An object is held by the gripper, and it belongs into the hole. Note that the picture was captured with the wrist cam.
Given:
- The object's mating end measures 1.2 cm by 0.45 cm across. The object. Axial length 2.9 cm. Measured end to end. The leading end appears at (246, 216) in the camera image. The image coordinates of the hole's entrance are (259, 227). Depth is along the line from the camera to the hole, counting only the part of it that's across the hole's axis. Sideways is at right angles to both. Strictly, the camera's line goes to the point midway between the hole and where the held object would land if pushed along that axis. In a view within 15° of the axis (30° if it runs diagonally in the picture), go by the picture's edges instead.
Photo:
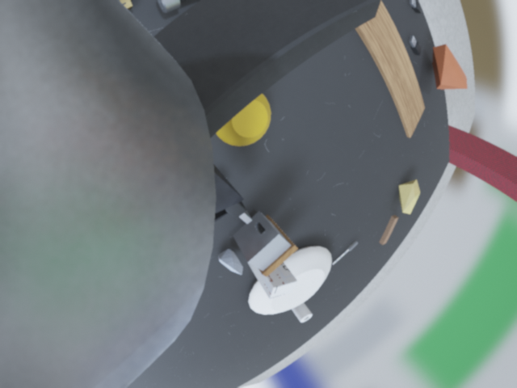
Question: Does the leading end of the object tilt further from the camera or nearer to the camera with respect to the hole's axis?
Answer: further
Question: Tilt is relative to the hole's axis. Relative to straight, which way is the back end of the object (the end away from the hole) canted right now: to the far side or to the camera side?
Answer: Camera side
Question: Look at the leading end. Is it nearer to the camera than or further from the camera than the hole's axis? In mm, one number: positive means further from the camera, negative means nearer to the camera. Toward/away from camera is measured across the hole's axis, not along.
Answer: -0.8
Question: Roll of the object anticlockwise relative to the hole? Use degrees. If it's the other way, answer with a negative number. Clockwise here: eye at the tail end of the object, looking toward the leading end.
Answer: -6
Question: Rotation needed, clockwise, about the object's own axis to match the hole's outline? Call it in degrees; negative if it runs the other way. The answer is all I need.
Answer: -6
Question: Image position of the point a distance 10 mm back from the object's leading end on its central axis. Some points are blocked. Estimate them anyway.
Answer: (239, 209)
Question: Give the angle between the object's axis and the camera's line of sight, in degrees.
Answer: 42
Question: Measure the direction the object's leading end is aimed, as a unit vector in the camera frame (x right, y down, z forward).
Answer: [0.47, 0.52, 0.71]
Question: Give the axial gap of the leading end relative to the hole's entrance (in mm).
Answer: 17.9
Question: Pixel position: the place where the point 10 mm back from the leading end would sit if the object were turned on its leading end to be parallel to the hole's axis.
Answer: (238, 209)
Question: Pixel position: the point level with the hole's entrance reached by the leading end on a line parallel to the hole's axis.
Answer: (260, 228)
